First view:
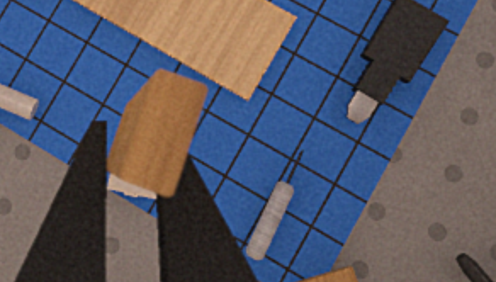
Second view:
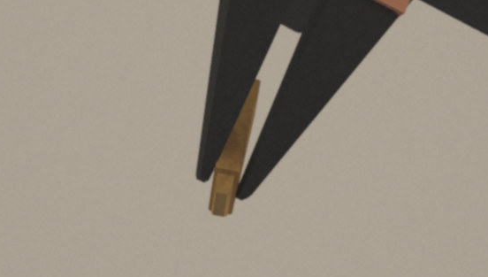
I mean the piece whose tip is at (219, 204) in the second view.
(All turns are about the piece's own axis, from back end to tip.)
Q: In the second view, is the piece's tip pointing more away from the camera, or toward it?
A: Toward
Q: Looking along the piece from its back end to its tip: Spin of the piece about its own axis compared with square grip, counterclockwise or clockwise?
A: Clockwise
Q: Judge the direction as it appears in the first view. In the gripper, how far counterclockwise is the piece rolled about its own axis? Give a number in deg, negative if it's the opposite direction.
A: -18.5
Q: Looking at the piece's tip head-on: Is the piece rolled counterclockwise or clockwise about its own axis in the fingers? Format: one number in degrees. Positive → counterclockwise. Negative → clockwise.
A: 18.5
